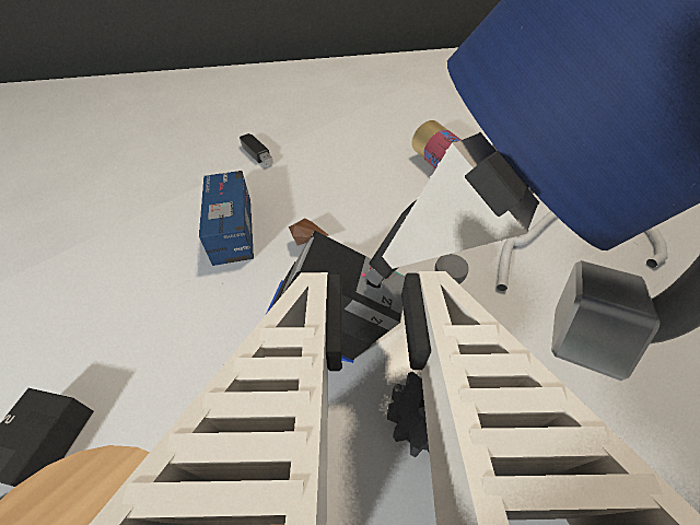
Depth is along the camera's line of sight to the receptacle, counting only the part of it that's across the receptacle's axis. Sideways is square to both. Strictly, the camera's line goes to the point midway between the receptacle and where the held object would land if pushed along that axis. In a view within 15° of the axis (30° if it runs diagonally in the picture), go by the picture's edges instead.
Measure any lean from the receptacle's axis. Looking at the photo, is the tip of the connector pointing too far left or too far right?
It's pointing too far right.

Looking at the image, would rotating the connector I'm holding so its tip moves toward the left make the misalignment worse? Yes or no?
No

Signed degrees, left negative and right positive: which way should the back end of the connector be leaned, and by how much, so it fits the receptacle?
+5°

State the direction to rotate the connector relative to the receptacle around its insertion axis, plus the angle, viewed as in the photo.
counterclockwise, 26°

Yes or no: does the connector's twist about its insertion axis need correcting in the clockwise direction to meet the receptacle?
No

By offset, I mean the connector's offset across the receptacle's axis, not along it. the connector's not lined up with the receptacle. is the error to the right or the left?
to the left
